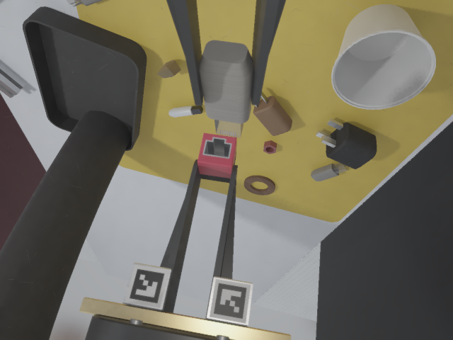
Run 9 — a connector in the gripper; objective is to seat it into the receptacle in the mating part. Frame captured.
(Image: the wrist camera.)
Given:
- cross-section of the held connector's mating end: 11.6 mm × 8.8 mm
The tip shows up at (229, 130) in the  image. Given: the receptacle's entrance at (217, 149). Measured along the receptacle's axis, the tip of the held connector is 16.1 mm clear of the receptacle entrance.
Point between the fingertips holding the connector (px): (227, 93)
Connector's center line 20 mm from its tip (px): (228, 103)
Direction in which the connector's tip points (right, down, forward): [0.04, 0.43, 0.90]
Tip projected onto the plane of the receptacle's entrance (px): (229, 146)
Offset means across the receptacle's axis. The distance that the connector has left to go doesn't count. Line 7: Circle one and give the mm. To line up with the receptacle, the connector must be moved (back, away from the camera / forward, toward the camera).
Forward, toward the camera, 1.5 mm
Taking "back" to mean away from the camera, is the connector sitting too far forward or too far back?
too far back
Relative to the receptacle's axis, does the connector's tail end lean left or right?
Left
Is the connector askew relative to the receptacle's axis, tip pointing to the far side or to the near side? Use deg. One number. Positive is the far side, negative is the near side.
-2
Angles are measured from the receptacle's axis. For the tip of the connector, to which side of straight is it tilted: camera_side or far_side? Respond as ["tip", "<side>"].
["tip", "camera_side"]
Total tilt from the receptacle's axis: 3°
